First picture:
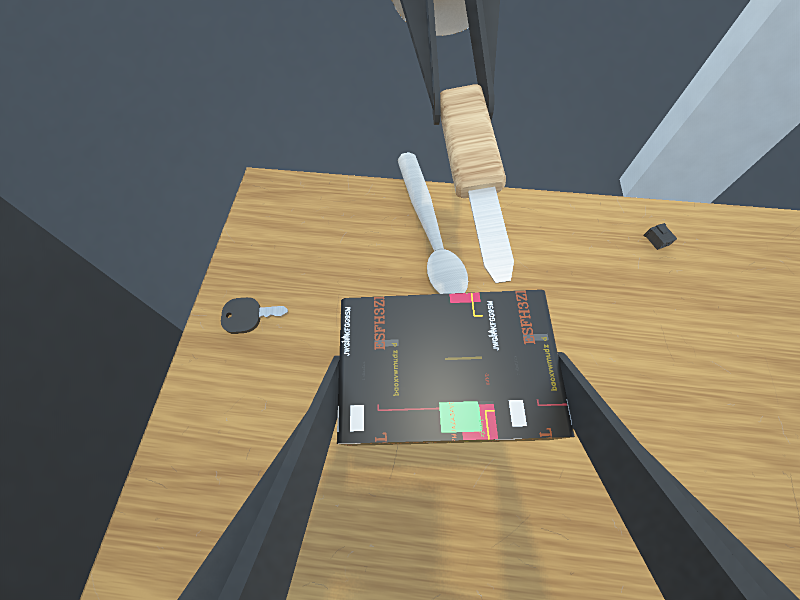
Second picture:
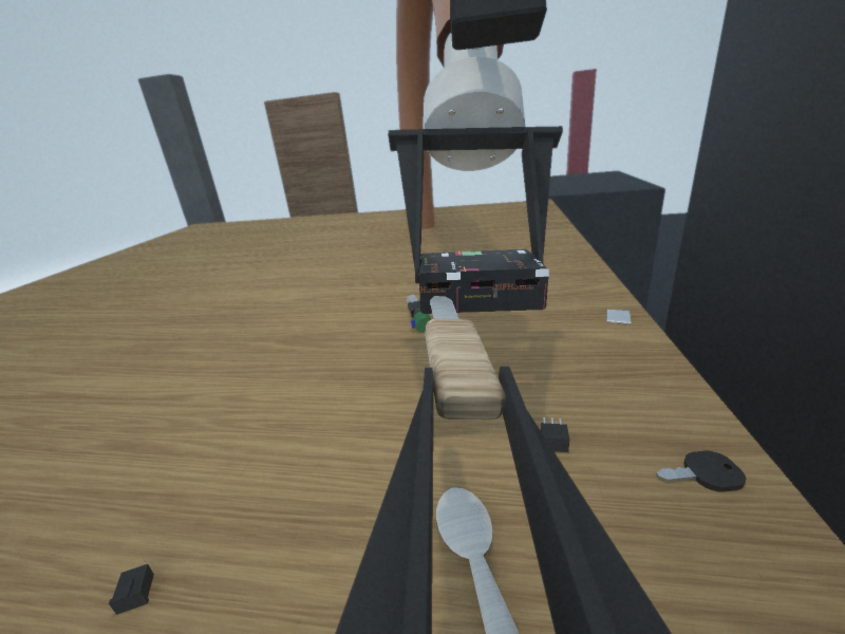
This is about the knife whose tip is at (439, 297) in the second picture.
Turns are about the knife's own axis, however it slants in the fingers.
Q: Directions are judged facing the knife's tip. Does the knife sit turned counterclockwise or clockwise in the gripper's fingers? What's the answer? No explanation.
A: Counterclockwise

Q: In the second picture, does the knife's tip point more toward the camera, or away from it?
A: Away
